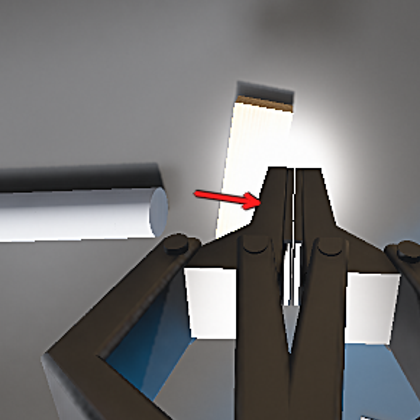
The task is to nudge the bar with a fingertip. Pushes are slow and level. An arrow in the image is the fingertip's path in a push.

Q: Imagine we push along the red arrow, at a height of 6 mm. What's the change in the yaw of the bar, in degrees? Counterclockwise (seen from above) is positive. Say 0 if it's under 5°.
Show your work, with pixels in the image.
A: The push goes from (196, 193) to (257, 202).
In the image, it goes mostly right.
The center of mass is at (252, 179).
The push's line passes below the center of mass.
Pushing right, below the center of mass, turns it counterclockwise.
Answer: 31
